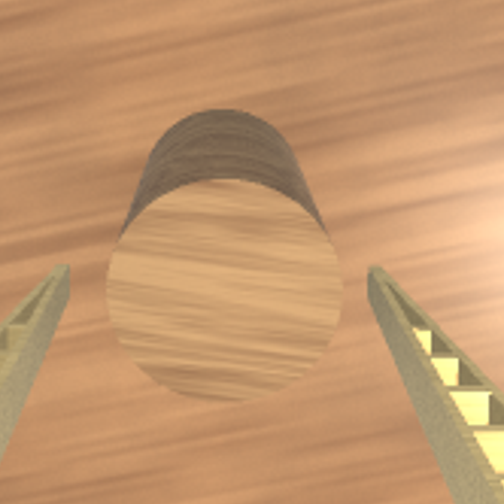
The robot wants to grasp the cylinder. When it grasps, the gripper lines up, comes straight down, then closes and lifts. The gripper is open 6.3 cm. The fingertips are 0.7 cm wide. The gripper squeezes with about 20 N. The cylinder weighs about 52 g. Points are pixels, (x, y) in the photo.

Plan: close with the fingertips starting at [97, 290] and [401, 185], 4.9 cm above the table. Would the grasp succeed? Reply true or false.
true
